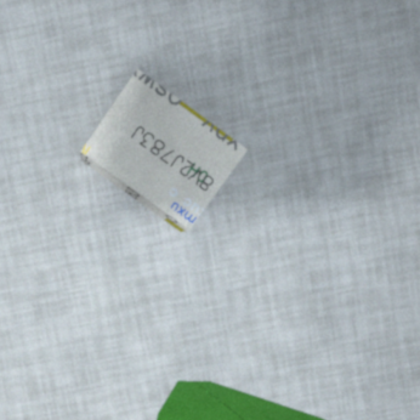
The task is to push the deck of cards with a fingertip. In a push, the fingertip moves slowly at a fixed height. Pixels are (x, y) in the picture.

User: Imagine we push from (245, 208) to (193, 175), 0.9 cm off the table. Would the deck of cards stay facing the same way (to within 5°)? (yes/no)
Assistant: yes
